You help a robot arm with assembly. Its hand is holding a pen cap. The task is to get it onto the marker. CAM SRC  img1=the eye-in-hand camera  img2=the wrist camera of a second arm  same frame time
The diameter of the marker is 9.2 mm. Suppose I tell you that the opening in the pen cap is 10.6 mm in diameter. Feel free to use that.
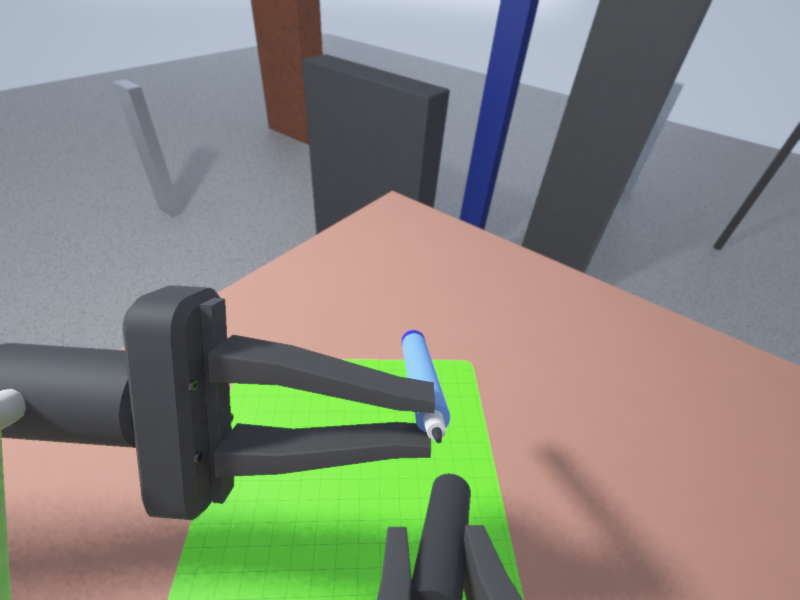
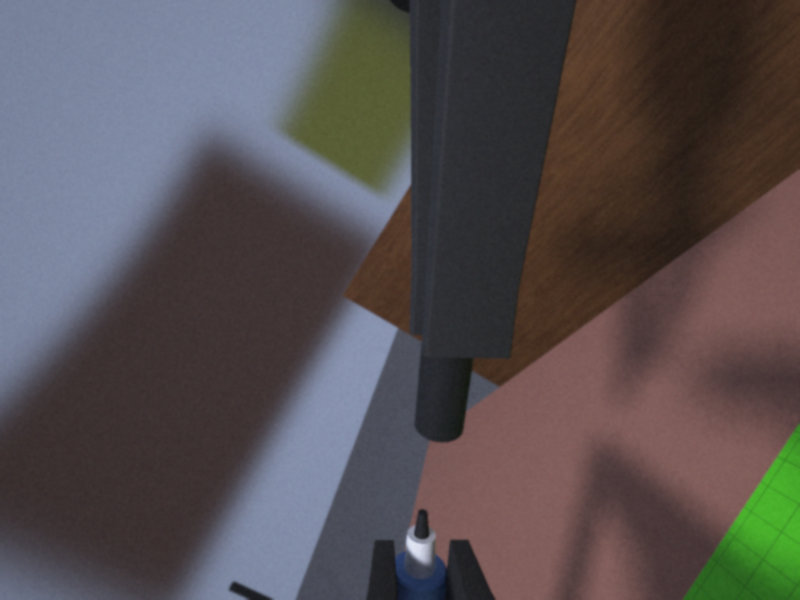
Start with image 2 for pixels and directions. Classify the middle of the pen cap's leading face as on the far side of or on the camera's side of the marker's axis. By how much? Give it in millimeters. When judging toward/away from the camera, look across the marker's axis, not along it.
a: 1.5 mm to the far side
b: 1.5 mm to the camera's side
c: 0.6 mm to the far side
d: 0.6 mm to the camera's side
a
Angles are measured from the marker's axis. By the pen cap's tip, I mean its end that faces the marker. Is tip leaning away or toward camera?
away
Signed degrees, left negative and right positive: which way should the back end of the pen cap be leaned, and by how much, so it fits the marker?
-2°
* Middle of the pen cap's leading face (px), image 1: [451, 490]
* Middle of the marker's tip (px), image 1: [438, 440]
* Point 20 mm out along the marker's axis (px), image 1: [446, 471]
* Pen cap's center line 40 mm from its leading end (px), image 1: [436, 587]
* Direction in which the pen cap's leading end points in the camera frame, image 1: [0.22, -0.21, 0.95]
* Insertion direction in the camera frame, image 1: [-0.06, -0.24, 0.97]
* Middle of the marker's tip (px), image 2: [422, 511]
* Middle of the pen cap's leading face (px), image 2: [438, 426]
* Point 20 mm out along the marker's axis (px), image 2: [426, 446]
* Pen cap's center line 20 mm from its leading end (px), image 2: [445, 366]
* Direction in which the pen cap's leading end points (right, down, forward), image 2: [-0.06, 0.92, 0.38]
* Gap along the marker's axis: 25.7 mm
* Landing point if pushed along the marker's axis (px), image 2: [433, 509]
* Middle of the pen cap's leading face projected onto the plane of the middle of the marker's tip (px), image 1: [440, 447]
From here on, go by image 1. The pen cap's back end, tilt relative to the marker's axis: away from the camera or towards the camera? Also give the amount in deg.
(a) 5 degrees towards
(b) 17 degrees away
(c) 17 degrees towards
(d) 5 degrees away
a
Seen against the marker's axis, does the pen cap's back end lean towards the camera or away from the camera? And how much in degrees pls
Towards, 5 degrees
